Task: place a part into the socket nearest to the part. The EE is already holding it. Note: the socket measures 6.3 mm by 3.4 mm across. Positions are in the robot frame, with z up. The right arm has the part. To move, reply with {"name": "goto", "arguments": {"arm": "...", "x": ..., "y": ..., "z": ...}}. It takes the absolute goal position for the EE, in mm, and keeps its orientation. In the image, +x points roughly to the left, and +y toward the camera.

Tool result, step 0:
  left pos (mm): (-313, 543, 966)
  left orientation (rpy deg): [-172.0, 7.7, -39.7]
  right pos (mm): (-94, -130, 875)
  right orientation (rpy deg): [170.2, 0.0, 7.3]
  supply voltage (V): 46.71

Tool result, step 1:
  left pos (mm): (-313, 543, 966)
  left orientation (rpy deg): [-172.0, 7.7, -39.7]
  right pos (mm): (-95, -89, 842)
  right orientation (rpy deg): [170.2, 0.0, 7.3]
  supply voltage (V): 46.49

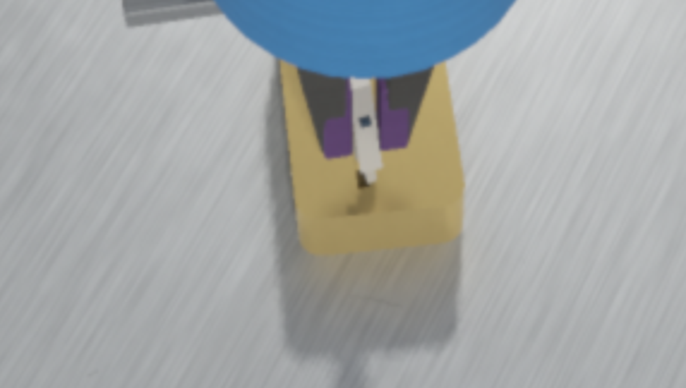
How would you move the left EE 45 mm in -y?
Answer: {"name": "goto", "arguments": {"arm": "left", "x": -313, "y": 498, "z": 966}}

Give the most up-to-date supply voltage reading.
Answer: 46.49 V

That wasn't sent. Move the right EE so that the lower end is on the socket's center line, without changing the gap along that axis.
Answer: {"name": "goto", "arguments": {"arm": "right", "x": -93, "y": -89, "z": 842}}
